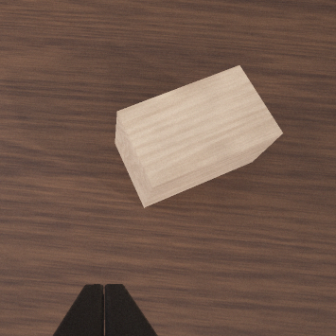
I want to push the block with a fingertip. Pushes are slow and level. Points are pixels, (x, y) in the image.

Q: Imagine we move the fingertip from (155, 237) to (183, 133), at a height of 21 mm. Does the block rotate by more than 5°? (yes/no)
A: yes
